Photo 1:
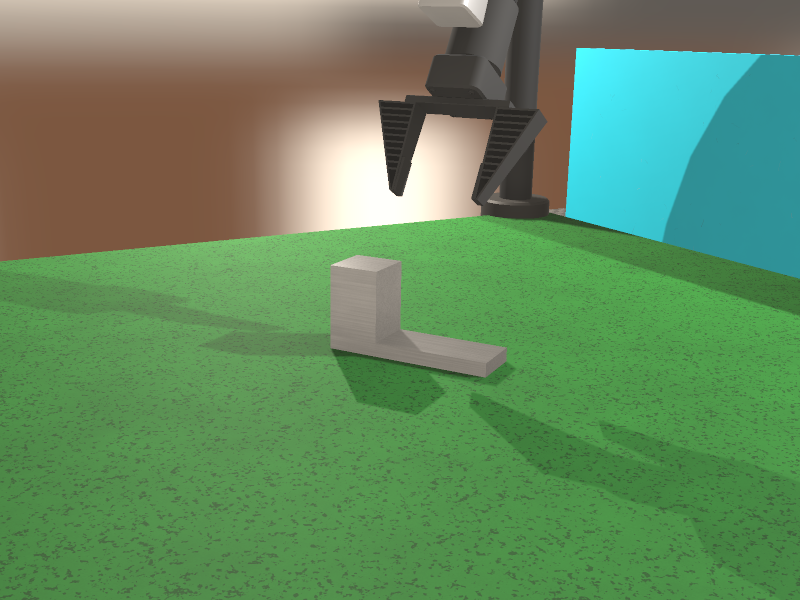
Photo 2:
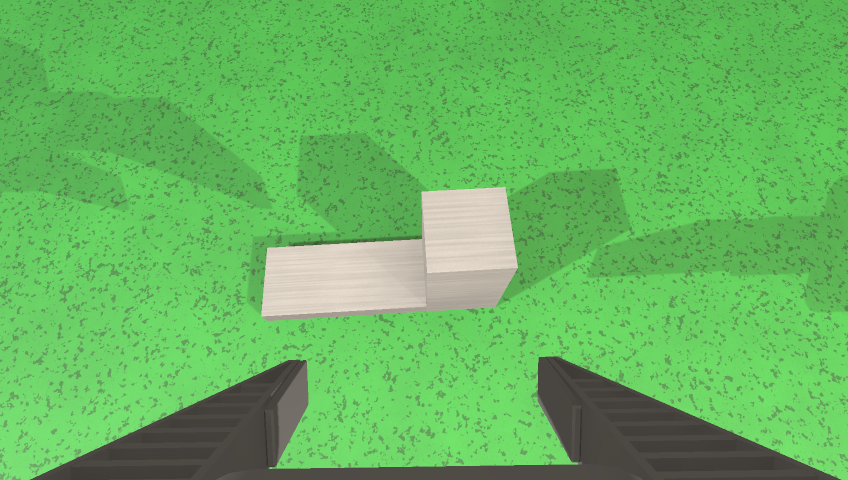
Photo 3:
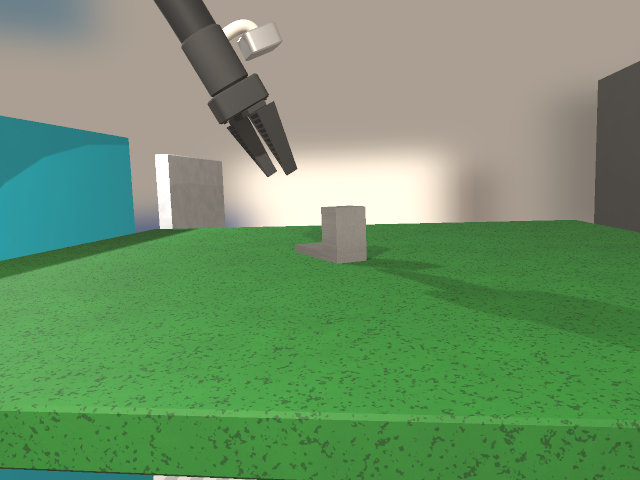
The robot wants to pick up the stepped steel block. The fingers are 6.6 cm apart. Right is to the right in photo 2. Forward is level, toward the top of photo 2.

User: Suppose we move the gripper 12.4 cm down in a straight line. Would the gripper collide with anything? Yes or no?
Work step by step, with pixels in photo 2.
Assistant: Path of the gripper's tip: [423, 380] to [423, 404]
Height above the table: 10.5 cm to -1.9 cm
After 10.3 cm, a finger hits the table at [350, 416].
Answer: Yes
